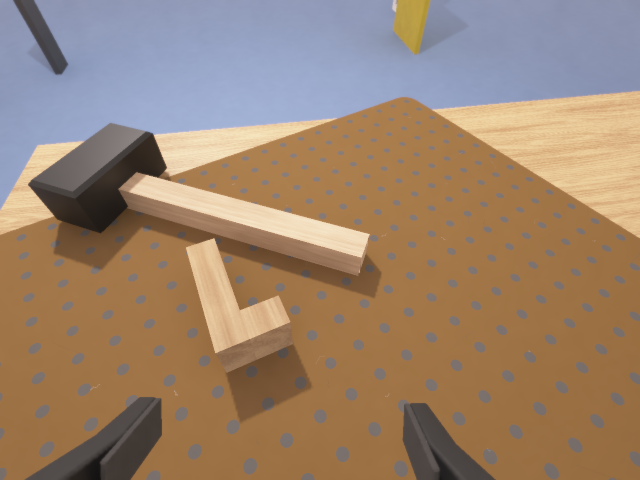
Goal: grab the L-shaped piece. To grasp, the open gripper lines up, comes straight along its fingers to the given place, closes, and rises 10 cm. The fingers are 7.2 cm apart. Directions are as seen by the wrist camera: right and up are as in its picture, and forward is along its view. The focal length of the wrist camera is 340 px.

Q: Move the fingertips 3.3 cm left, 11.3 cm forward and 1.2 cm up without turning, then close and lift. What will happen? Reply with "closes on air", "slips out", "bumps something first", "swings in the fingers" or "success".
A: success

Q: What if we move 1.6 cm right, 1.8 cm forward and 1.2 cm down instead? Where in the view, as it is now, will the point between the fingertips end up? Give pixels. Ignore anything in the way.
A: (334, 426)

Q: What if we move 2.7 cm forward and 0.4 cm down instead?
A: (290, 389)

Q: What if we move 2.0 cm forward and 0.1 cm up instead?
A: (288, 386)

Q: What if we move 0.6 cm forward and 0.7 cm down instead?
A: (284, 432)
